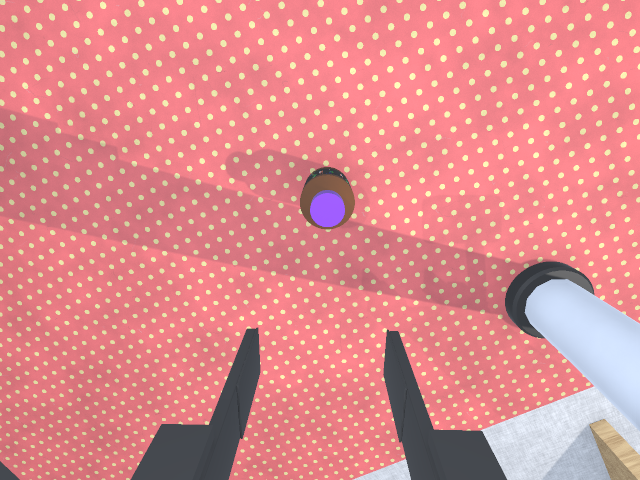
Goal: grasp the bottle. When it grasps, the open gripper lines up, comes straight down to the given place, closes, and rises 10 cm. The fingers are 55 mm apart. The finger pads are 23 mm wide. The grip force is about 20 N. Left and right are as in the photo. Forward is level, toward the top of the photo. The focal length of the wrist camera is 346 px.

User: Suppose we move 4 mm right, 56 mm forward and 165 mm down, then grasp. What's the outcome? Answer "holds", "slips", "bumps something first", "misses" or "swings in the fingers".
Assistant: slips

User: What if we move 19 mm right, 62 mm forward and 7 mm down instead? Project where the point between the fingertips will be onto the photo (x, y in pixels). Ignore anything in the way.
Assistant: (370, 210)

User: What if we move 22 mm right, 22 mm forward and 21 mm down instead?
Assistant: (368, 285)
